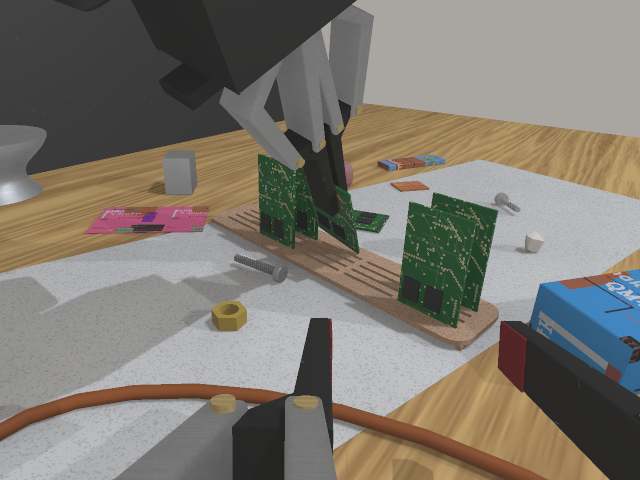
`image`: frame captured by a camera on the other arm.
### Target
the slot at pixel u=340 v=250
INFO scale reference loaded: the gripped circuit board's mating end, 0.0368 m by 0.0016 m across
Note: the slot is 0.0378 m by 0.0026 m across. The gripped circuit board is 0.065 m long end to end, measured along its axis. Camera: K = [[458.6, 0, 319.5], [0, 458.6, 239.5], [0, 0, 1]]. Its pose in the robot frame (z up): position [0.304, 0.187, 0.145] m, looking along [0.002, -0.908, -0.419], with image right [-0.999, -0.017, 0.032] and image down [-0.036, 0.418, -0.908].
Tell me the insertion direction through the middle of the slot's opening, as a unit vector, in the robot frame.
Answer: [0.00, 0.00, -1.00]

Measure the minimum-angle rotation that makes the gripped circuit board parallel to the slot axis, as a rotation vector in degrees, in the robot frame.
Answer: [33, -10, 0]

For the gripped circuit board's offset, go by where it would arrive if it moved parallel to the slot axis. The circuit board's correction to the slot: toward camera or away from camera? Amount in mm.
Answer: Toward camera, 6 mm.

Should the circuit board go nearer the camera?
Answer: Yes

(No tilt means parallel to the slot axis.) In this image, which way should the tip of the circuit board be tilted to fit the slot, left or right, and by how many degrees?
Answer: Left, 8 degrees

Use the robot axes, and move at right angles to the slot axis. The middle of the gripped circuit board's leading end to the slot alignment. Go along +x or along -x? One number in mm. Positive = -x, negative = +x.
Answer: 1

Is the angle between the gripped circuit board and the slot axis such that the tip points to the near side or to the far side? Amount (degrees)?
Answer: far side, 33 degrees

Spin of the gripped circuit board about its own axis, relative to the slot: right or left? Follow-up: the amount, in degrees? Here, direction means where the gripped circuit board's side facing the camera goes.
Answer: 0 degrees
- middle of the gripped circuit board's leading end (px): (338, 239)
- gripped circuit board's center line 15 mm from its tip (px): (336, 227)
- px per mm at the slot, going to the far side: 0.6
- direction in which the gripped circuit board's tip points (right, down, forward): [0.15, 0.53, 0.83]
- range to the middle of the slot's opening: 31.8 cm
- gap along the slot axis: 5 mm
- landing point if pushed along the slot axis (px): (338, 246)
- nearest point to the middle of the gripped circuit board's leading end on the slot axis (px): (341, 243)
